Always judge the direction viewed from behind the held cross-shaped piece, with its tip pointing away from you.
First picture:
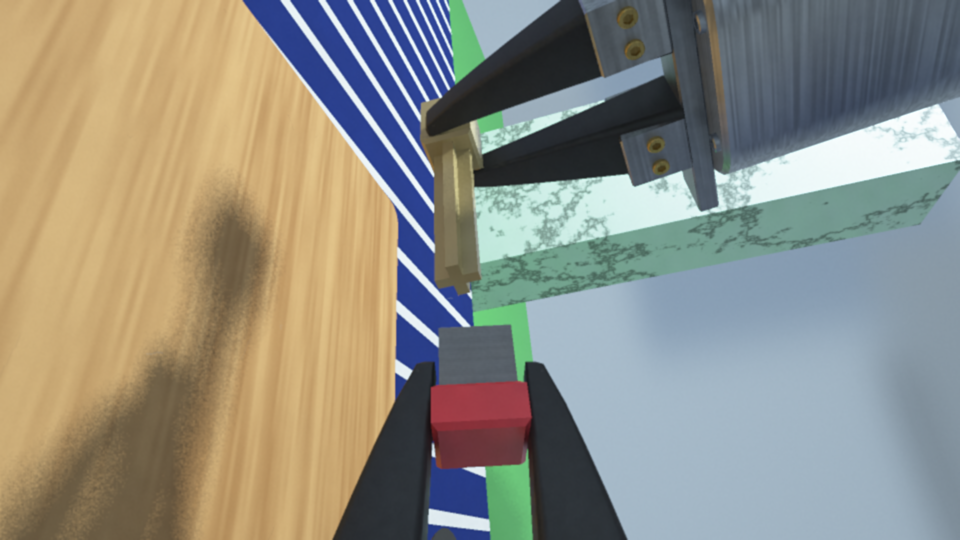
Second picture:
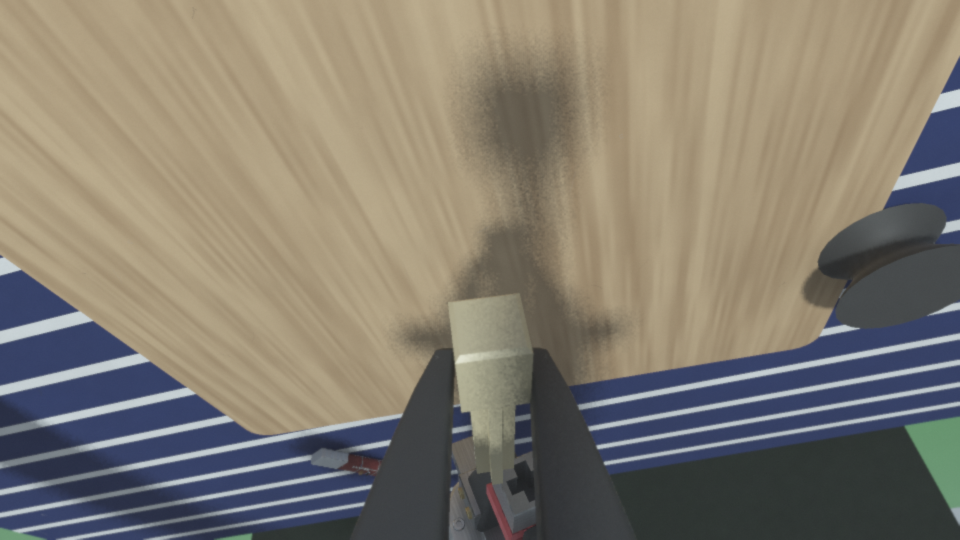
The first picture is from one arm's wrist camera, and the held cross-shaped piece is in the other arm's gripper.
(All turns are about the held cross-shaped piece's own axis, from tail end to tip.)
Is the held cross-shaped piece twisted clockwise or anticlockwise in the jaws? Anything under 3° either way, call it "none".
anticlockwise

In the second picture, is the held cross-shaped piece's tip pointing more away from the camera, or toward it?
away
